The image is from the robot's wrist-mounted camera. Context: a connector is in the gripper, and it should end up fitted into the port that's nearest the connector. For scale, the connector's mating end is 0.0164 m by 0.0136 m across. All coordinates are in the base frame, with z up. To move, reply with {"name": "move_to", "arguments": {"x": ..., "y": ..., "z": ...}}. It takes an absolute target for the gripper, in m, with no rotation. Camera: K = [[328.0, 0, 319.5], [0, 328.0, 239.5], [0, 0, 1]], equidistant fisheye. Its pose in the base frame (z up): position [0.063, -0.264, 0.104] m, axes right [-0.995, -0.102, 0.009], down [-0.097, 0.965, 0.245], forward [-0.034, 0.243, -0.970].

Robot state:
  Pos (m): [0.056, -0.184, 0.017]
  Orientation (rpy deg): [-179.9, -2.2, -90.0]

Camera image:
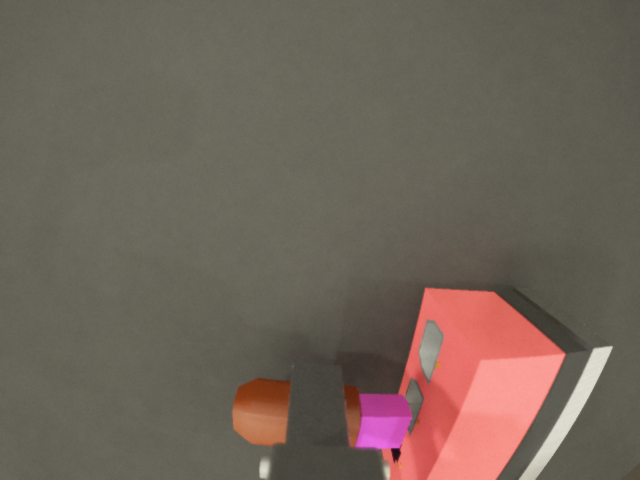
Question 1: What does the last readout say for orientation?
[-179.9, -2.2, -90.0]
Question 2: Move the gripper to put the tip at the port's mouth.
{"name": "move_to", "arguments": {"x": 0.051, "y": -0.185, "z": 0.010}}
